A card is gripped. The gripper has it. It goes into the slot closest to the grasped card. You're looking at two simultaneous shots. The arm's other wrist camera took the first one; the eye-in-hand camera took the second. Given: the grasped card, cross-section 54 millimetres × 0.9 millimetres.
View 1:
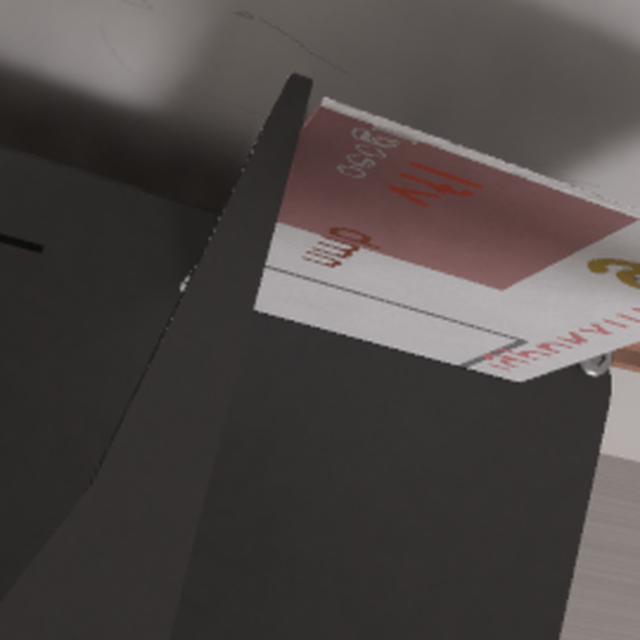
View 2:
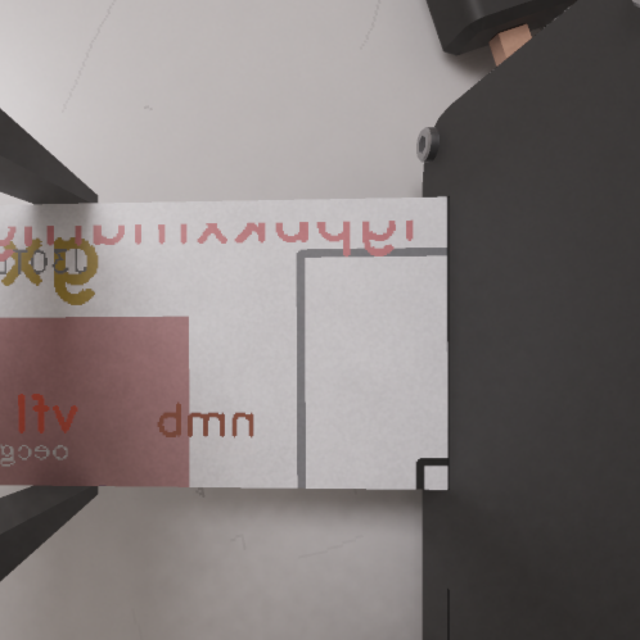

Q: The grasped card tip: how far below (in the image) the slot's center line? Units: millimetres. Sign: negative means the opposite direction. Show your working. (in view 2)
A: Tip at (447, 343), slot at (448, 342)
Gap along the axis ≈ 0.3 mm
Pushed straight in, it lands at (448, 343)
Its miss has a component of 0.6 px down in the image
Scale that way ≈ 5.4 px/mm
Offset = 0.6 / 5.4 = 0.1 mm
=> 0.1

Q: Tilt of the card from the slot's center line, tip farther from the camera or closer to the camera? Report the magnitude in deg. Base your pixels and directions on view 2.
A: closer, 3 degrees
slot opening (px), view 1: (360, 336)
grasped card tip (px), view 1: (360, 336)
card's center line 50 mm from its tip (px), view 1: (469, 271)
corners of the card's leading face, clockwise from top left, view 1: (191, 286), (512, 374), (511, 380), (189, 292)
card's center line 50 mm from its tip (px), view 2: (176, 344)
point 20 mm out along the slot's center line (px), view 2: (339, 342)
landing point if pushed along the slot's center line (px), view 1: (360, 336)

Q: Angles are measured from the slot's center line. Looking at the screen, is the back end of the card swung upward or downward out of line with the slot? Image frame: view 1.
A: upward
